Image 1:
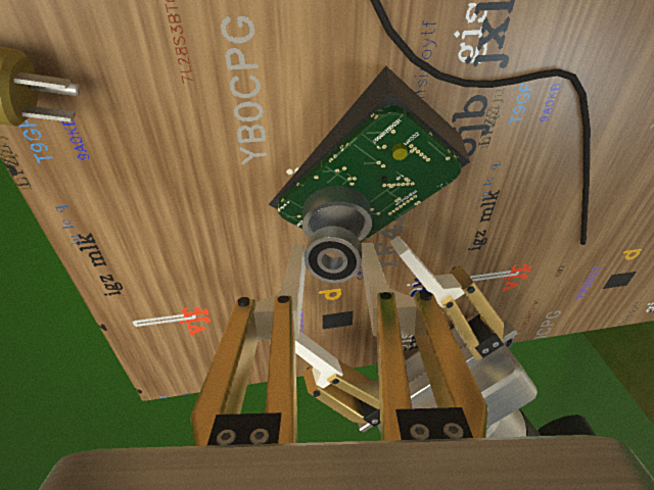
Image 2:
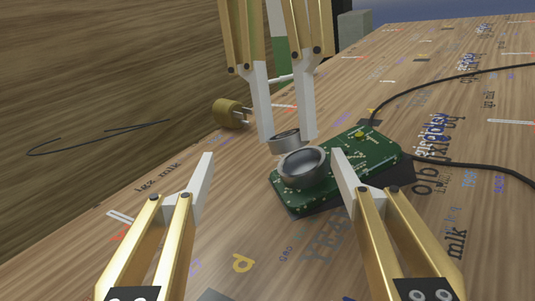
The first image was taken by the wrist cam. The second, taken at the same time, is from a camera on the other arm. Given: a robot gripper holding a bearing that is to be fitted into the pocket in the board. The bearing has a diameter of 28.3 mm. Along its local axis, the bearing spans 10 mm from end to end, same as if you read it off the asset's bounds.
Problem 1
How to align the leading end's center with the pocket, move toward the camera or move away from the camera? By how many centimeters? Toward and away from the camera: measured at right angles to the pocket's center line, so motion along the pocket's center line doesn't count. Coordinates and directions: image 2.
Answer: Away, 0.07 cm
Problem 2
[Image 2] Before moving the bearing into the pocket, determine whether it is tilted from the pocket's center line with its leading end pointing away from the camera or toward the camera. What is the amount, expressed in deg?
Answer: Toward, 18.2°
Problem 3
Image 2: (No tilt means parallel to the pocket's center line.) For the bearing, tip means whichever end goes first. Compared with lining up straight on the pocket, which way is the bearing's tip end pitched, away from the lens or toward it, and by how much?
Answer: Toward the lens, 18.2°
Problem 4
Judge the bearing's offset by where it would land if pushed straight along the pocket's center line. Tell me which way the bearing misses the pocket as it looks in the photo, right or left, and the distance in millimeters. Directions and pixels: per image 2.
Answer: Left, 2.9 millimeters
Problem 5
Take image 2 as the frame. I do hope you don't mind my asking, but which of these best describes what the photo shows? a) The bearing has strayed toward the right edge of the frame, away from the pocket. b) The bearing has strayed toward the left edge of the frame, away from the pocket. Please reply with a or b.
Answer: b
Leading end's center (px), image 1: (334, 249)
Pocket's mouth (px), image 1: (337, 225)
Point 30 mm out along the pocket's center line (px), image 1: (339, 272)
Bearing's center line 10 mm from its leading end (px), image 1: (332, 261)
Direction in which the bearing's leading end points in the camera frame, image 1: [0.12, -0.57, 0.81]
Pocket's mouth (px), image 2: (300, 160)
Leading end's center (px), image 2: (290, 147)
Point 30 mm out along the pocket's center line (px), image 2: (286, 126)
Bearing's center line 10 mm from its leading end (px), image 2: (285, 134)
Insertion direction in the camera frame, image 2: [0.38, 0.79, 0.48]
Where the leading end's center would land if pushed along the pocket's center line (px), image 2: (297, 162)
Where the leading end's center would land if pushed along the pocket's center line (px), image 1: (333, 228)
